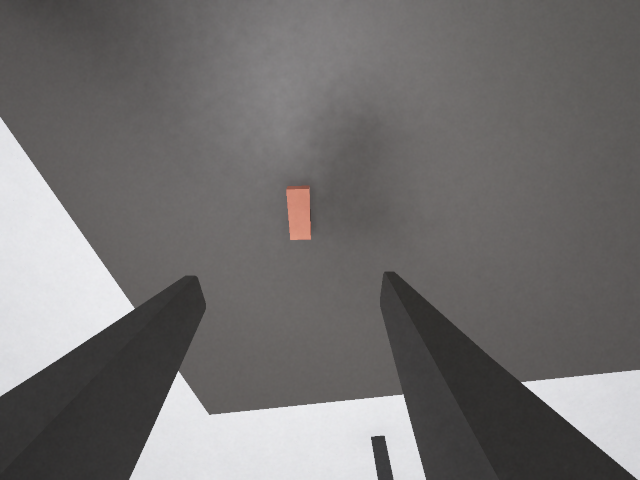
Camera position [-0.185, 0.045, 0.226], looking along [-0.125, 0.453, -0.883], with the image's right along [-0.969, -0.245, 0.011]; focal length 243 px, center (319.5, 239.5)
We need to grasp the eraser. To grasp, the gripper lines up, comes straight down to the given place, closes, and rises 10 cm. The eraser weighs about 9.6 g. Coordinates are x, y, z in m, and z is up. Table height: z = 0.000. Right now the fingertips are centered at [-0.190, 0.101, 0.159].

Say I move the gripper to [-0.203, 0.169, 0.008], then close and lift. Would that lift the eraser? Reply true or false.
false

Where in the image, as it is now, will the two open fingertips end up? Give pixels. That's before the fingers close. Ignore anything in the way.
[274, 248] and [335, 246]

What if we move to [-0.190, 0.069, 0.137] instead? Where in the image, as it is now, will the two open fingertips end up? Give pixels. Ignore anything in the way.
[228, 186] and [398, 183]

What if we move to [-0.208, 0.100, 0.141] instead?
[264, 269] and [412, 267]
